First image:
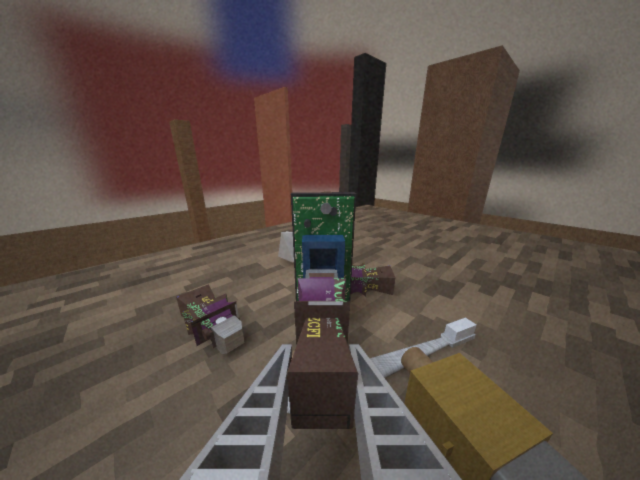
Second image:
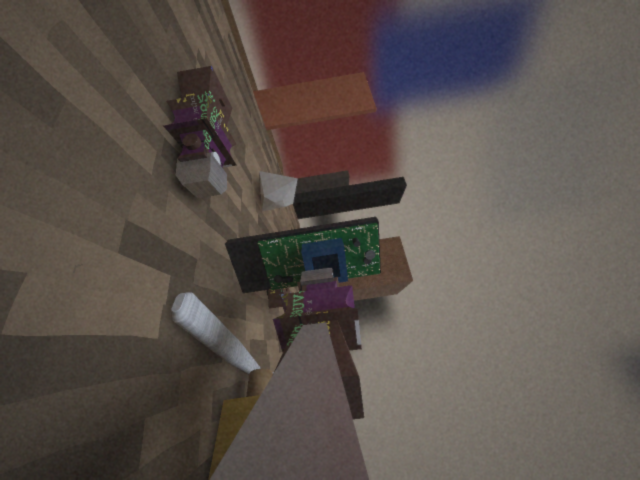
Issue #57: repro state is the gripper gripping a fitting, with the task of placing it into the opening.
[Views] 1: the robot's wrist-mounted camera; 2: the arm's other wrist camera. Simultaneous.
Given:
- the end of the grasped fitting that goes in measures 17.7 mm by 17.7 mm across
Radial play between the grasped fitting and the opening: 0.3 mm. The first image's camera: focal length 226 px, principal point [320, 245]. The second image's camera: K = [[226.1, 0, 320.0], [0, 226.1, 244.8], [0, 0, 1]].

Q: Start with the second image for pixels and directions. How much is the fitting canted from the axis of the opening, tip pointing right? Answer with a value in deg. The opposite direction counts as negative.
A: 2

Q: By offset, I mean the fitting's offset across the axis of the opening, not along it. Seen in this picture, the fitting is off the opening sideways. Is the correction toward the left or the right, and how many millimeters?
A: Toward the right, 4.8 mm

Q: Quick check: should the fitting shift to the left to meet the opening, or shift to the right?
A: It should shift to the right.

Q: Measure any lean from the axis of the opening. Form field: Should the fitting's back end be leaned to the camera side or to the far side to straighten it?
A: The back end should be leaned 2° to the far side.

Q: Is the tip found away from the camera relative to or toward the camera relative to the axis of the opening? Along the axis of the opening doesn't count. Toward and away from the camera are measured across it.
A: toward

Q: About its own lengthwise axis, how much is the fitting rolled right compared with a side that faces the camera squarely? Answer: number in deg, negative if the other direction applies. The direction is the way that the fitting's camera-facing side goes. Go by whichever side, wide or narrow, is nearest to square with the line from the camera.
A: -9

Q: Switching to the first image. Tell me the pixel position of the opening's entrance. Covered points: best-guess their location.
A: [323, 261]

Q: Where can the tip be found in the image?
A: [321, 278]

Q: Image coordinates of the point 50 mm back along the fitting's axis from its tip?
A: [322, 344]

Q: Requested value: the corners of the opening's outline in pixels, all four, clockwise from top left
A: [309, 248], [337, 248], [336, 273], [310, 273]

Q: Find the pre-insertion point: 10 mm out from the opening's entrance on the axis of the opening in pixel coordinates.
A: [324, 267]

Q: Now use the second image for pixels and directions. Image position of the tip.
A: [319, 278]

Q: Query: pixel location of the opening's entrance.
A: [325, 267]

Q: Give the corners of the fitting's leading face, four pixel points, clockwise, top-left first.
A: [306, 270], [328, 267], [331, 286], [310, 289]

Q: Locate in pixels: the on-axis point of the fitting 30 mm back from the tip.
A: [318, 311]

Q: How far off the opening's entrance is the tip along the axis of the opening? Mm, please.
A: 15.4 mm

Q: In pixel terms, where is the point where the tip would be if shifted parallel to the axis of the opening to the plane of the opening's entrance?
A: [318, 266]

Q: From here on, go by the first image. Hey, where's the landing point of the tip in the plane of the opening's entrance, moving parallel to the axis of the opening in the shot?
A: [320, 267]

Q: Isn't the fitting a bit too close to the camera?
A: No

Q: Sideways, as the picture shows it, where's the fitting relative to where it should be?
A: Too far left

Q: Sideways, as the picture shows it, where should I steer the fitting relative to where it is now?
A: Further right
